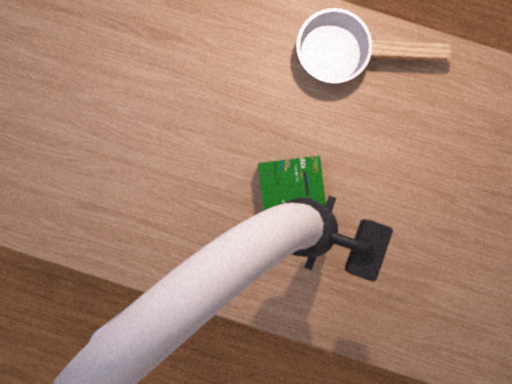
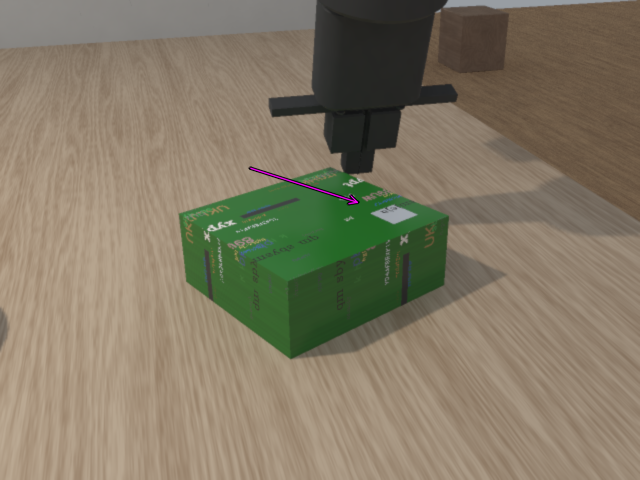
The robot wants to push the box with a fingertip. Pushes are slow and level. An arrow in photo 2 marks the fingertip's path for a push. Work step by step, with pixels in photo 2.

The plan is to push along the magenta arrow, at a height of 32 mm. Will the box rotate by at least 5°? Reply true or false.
Center of mass: (313, 249)
Path: (250, 168) to (357, 202)
Looking along the push, its line passes 41 mm left of the center of mass.
Pushing on the left turns it clockwise.
Answer: true
